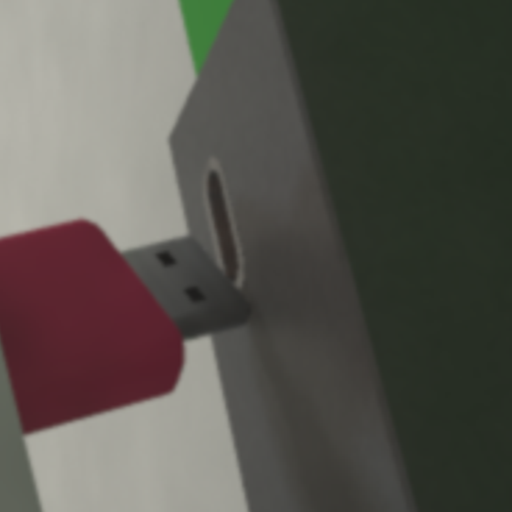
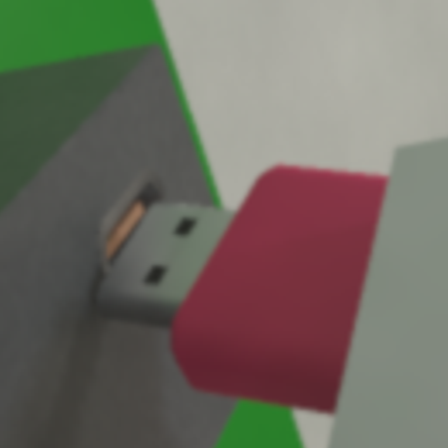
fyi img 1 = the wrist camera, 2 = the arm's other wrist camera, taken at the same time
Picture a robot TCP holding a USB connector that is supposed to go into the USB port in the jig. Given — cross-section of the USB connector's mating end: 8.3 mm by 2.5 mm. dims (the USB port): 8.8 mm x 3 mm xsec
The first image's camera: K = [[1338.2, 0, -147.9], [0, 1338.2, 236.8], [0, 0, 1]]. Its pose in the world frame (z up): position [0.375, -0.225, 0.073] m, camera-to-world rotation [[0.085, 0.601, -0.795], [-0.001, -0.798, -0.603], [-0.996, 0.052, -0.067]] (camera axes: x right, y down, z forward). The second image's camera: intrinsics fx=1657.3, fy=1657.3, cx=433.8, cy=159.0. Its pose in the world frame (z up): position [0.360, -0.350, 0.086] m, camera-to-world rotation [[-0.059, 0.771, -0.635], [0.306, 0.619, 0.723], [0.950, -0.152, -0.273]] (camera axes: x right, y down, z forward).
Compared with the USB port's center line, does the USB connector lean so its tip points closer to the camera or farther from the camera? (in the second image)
farther

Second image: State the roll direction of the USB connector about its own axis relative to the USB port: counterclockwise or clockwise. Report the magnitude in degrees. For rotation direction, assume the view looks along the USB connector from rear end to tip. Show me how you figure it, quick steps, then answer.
Across its tip, its midline runs from [96, 312] to [163, 207]
Matched to the USB port, that would run from [88, 293] to [169, 225]
So it's rolled about 20° counterclockwise
=> counterclockwise, 20°

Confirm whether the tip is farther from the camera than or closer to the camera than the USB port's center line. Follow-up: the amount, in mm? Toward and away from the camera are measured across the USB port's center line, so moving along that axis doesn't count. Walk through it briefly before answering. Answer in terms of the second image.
The second image: tip at [130, 258], USB port at [135, 229]
The first image: tip at [217, 278], USB port at [223, 225]
Let g be the gap along the axis, d the offset away from the second image's camera, and s the offset downward in the second image
s ≈ 1.7 mm
In the second image it looks -0.5 mm out along the axis: 0.9 g + 0.44 d = -0.5
In the first image it looks 3.6 mm across the axis (down is positive): -1.0 d - 0.04 s = 3.6
Solving: g = 1.2 mm, d = -3.7 mm
=> closer, 3.7 mm

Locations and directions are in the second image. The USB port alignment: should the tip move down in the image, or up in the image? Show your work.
Tip at [130, 258], USB port at [135, 229]
Gap along the axis ≈ 1.3 mm
Pushed straight in, it lands at [110, 261]
Its miss has a component of 28.3 px down in the image
Scale that way ≈ 16.95 px/mm
Offset = 28.3 / 16.95 = 1.7 mm
=> up

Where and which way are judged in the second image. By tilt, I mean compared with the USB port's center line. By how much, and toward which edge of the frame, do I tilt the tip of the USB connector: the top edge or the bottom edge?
14° toward the bottom edge
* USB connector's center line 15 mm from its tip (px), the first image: [24, 328]
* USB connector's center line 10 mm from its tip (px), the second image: [279, 279]
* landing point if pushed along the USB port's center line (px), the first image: [235, 277]

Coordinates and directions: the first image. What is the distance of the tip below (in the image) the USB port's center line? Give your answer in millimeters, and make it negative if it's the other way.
3.7

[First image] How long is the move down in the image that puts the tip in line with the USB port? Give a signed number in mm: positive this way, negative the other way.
-3.7
